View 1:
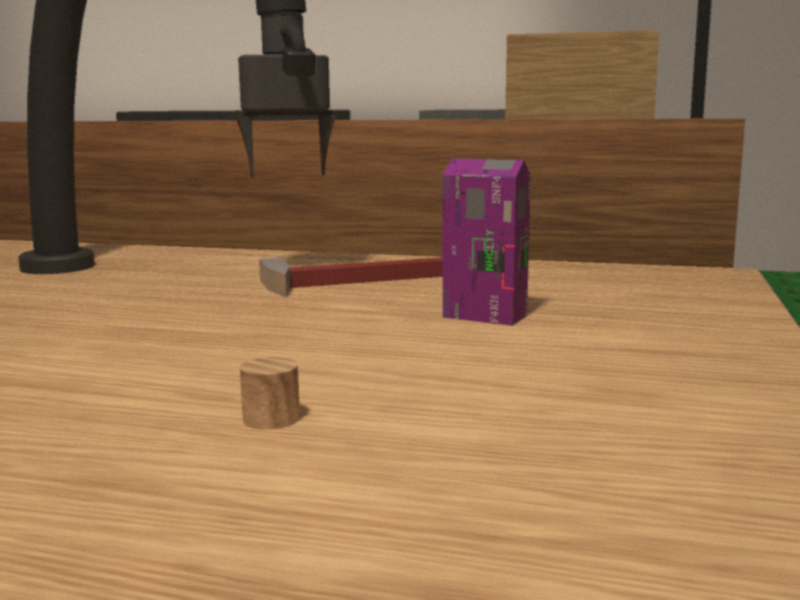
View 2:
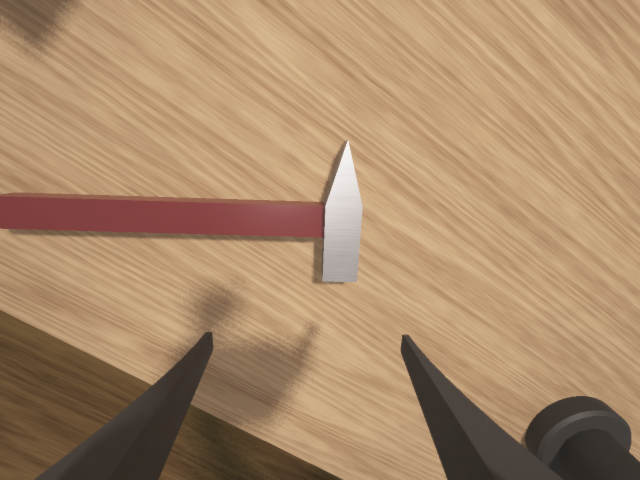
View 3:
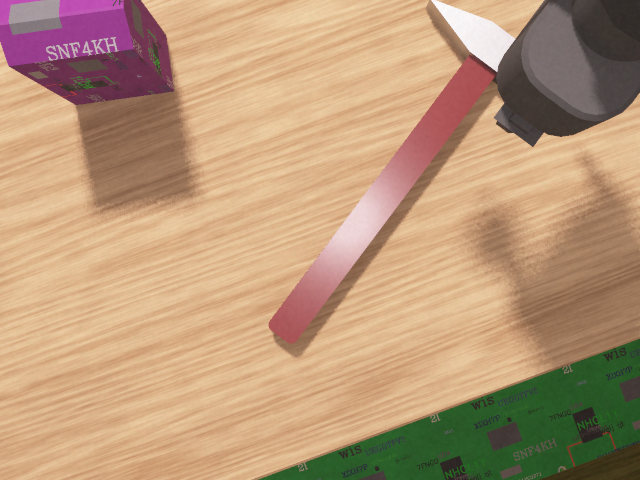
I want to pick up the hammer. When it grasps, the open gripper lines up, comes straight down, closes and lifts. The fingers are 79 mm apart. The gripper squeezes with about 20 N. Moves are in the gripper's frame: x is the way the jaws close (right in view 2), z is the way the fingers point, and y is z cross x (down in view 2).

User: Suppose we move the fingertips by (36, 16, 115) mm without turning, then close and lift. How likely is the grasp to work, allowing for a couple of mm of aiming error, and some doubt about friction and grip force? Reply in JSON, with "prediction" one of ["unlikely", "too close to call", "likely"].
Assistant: {"prediction": "too close to call"}

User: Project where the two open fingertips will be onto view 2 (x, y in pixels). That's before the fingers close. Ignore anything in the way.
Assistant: (304, 271) and (402, 272)

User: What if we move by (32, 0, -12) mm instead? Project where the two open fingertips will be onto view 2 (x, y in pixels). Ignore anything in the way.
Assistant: (289, 359) and (492, 361)
